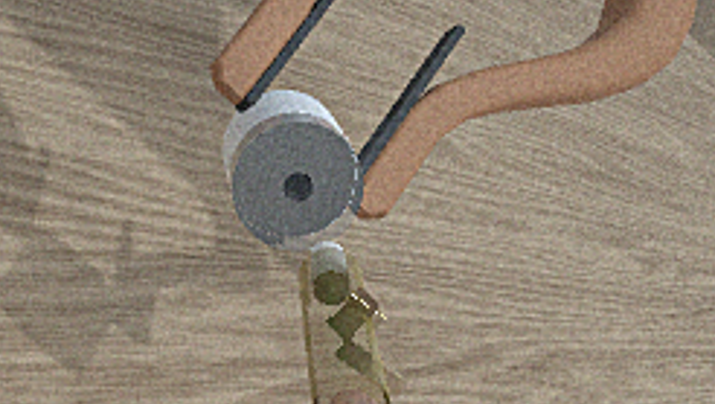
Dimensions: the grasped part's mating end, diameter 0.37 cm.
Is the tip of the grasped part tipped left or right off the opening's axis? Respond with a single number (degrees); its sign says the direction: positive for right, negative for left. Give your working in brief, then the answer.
Tip at (326, 257)
30 mm back along its center line: (347, 384)
If it were straight, that would be at (369, 361)
The difference has a component of 21.1 px left
At about 11.86 px/mm, that's 21.1 / 11.86 = 1.8 mm
Its rear end leans asin(1.8 / 30) = 3° that way, so its tip points right
Answer: 3

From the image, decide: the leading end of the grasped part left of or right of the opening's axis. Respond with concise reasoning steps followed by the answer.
Tip at (326, 257), opening at (298, 187)
Gap along the axis ≈ 42.7 mm
Pushed straight in, it lands at (287, 164)
Its miss has a component of 11.0 px left
Scale that way ≈ 7.5 px/mm
Offset = 11.0 / 7.5 = 1.5 mm
Answer: left

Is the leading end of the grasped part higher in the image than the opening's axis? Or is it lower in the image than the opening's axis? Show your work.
Tip at (326, 257), opening at (298, 187)
Gap along the axis ≈ 42.7 mm
Pushed straight in, it lands at (287, 164)
Its miss has a component of 22.9 px up in the image
Scale that way ≈ 7.34 px/mm
Offset = 22.9 / 7.34 = 3.1 mm
Answer: higher

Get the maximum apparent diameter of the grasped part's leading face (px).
36 px

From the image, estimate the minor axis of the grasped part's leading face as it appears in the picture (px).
33 px

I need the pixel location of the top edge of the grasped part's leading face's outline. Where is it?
(327, 240)

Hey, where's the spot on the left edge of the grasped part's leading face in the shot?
(308, 257)

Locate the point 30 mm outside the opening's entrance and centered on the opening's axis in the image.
(325, 251)

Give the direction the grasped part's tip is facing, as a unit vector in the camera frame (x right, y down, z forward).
[0.02, -0.38, 0.92]
